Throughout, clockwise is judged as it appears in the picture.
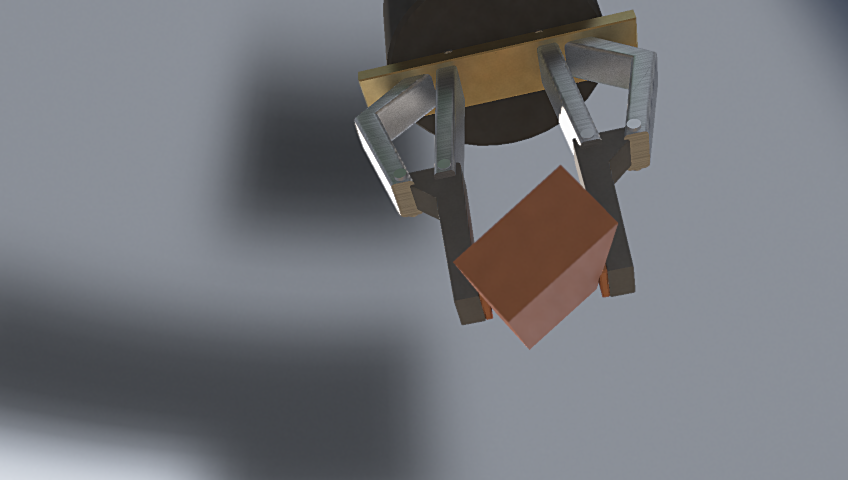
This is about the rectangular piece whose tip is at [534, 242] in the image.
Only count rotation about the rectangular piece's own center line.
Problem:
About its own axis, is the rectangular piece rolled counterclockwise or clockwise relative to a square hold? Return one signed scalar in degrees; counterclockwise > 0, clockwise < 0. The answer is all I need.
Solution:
31
